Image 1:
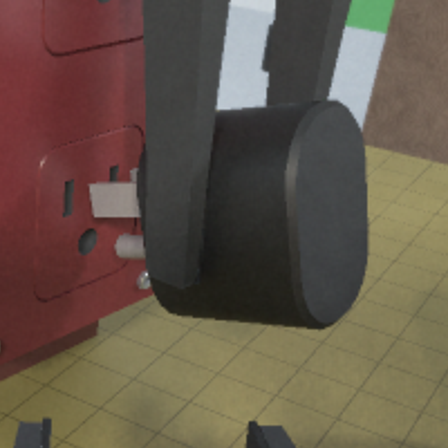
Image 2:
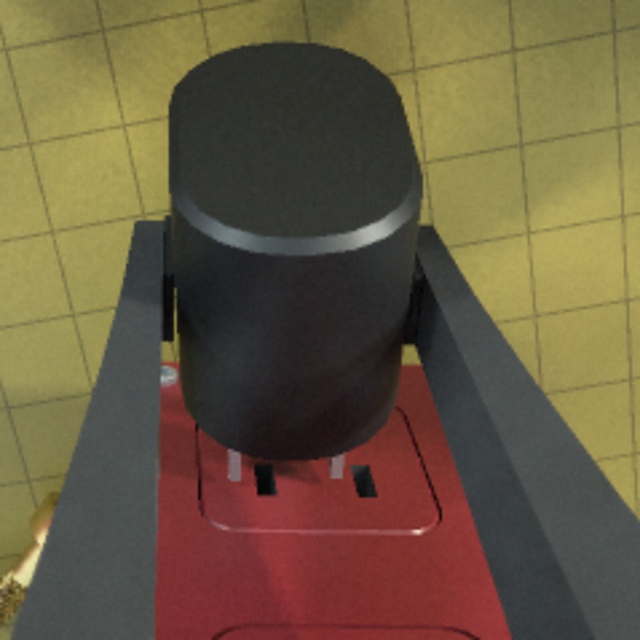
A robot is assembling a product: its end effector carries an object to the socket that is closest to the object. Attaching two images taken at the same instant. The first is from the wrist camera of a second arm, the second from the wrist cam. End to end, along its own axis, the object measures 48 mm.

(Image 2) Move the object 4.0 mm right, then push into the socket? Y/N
No. Tilt the object's tail end 19° away from the camera, pivoting on its tip. Then make that move, and slide it straight in.
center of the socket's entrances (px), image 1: (89, 215)
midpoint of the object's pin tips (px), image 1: (117, 217)
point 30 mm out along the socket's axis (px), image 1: (204, 268)
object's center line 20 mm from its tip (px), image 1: (197, 218)
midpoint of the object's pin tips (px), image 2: (281, 430)
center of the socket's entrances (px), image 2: (309, 458)
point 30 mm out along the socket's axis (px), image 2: (324, 249)
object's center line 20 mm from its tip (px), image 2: (284, 322)
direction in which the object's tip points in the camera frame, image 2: [0.05, 0.76, 0.65]
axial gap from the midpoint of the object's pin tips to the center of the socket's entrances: 4.0 mm
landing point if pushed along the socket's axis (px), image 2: (279, 456)
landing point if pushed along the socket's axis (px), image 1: (103, 211)
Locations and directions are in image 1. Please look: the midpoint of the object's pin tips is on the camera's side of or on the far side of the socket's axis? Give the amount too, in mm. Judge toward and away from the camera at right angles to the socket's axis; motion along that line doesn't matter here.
3.6 mm to the far side
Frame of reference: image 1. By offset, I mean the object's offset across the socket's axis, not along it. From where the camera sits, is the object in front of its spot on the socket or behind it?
behind
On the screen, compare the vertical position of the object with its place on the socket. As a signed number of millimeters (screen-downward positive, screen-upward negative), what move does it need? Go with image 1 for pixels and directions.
+1.8 mm
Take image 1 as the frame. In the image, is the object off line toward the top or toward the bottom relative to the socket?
Toward the top
